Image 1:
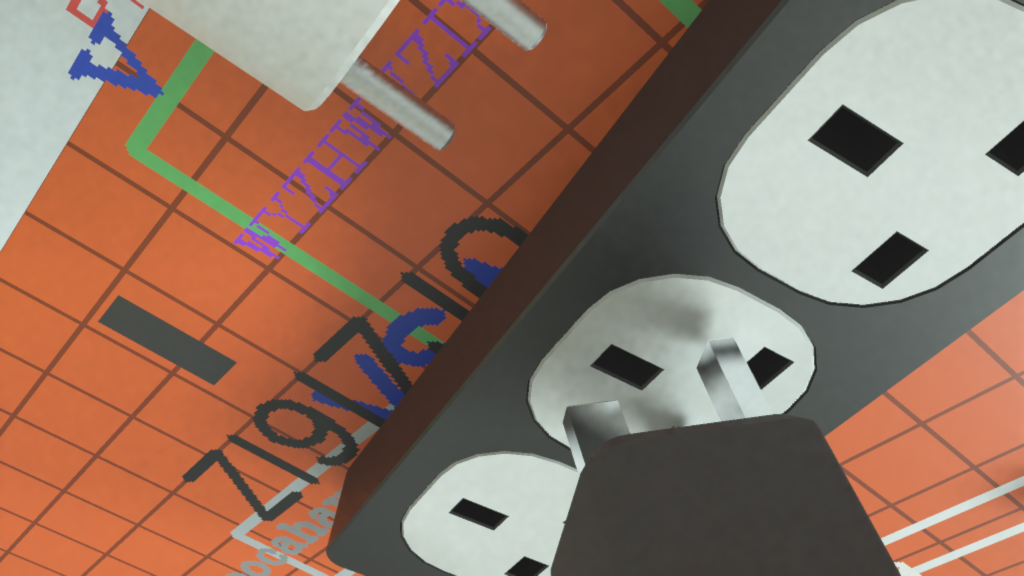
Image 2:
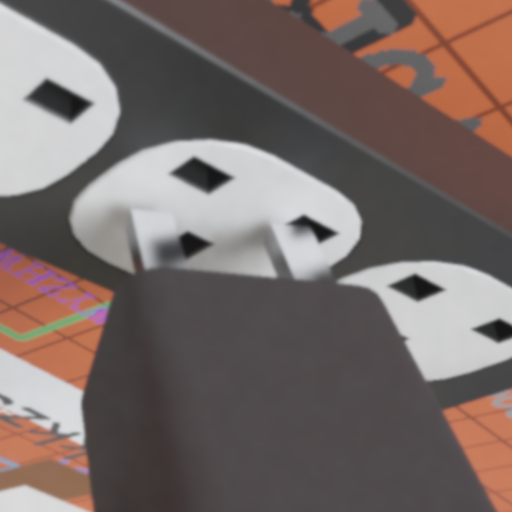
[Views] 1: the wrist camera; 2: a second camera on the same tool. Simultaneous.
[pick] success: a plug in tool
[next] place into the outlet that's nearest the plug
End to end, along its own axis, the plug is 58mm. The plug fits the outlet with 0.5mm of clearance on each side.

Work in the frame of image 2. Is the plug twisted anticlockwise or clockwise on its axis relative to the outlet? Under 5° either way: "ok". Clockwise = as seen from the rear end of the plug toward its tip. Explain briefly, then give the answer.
Across its tip, its midline runs from (113, 263) to (284, 279)
Matched to the outlet, that would run from (130, 236) to (265, 304)
So it's rolled about 25° anticlockwise
Answer: anticlockwise

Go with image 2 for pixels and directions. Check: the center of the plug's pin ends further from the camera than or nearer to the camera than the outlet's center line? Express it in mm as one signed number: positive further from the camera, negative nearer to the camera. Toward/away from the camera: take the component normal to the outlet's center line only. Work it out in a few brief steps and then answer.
Image 2: tip at (200, 271), outlet at (212, 230)
Image 1: tip at (636, 402), outlet at (666, 386)
Let g be the gap along the axis, d the offset away from image 2's camera, and s the offset to the right in image 2
s ≈ -2.2 mm
In image 2 it looks 6.4 mm out along the axis: 0.84 g + 0.55 d + 0.01 s = 6.4
In image 1 it looks -4.8 mm across the axis (right is positive): -1.0 d + 0.06 s = -4.8
Solving: g = 4.6 mm, d = 4.7 mm
Answer: 4.7

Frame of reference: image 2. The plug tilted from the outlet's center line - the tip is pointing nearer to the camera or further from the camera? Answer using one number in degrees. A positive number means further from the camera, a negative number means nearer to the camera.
15

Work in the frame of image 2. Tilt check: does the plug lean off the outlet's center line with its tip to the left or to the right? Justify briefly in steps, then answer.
Tip at (200, 271)
30 mm back along its center line: (251, 434)
If it were straight, that would be at (209, 465)
The difference has a component of 42.6 px to the right
At about 7.74 px/mm, that's 42.6 / 7.74 = 5.5 mm
Its rear end leans asin(5.5 / 30) = 11° that way, so its tip points to the left
Answer: left
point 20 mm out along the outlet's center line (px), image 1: (677, 493)
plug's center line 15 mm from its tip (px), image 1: (670, 490)
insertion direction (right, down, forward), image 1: [0.07, -0.64, 0.76]
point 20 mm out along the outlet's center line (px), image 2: (219, 349)
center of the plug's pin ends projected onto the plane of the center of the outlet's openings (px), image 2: (199, 246)
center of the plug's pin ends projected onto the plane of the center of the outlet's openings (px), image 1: (634, 380)

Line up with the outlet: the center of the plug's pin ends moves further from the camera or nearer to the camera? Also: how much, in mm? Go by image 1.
further, 1.8 mm

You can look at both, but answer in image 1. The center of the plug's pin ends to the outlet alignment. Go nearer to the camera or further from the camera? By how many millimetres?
further, 1.8 mm
